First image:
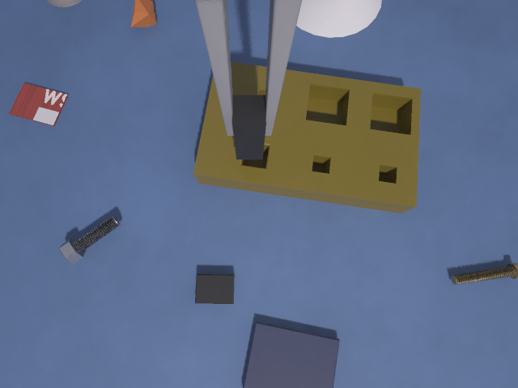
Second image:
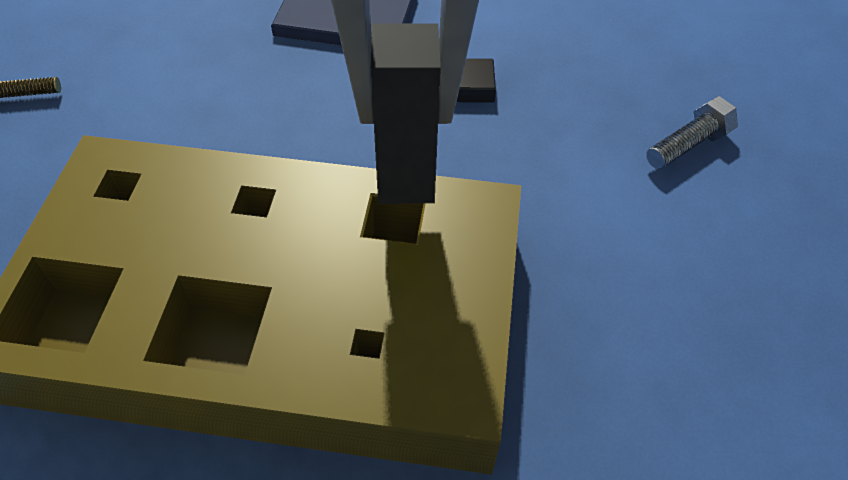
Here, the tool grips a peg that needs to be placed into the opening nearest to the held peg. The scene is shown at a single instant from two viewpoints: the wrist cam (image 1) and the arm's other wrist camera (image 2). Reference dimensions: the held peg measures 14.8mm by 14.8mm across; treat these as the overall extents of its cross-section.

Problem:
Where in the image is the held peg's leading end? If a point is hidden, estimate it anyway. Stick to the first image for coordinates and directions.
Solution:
[249, 147]
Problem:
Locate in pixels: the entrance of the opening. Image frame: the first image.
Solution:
[255, 154]
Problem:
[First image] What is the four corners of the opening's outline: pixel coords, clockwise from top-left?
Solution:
[245, 141], [269, 145], [265, 168], [241, 164]
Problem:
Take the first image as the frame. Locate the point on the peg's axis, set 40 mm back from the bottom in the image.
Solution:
[249, 115]
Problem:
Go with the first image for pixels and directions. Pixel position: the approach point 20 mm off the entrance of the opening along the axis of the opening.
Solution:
[255, 142]
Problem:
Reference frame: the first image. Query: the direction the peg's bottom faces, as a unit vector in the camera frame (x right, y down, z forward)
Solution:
[-0.02, 0.25, 0.97]
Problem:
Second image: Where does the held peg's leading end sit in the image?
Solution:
[406, 182]
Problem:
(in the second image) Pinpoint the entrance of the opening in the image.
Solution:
[393, 217]
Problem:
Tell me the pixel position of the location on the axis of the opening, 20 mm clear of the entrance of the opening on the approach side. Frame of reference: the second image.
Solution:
[392, 169]
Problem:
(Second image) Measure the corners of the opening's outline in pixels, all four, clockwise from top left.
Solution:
[372, 194], [423, 200], [416, 242], [362, 235]
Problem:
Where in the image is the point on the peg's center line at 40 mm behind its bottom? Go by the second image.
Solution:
[405, 63]
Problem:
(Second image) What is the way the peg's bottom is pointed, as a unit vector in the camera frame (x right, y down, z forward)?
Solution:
[-0.02, 0.60, 0.80]
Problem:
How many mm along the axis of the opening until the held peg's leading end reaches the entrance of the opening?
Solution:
14.2 mm
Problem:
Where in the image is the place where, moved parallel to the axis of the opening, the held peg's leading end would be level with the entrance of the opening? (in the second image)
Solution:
[406, 215]
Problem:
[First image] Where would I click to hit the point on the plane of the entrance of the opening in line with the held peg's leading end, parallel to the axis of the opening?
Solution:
[249, 155]
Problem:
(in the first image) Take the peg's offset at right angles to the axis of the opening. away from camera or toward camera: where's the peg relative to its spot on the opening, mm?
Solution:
toward camera, 0.9 mm
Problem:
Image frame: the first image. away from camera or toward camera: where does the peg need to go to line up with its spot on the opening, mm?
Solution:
away from camera, 0.9 mm
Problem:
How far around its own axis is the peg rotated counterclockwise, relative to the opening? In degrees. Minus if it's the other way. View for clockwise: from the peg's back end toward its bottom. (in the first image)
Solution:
9.0
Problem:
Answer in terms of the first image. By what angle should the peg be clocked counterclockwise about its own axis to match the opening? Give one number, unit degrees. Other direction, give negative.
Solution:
-9.0
